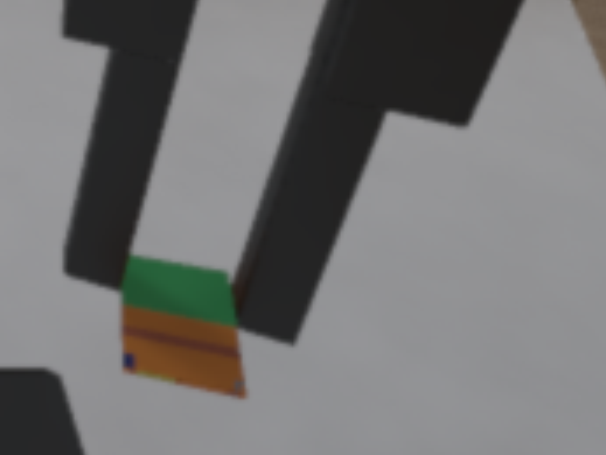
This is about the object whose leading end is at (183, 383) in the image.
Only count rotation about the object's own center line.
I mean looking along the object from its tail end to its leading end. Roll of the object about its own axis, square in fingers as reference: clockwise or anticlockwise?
Clockwise
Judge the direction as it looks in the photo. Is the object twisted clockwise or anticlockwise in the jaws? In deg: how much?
Anticlockwise, 10.4°
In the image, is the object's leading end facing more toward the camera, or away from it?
Toward
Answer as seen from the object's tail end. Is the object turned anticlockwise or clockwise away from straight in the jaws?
Clockwise
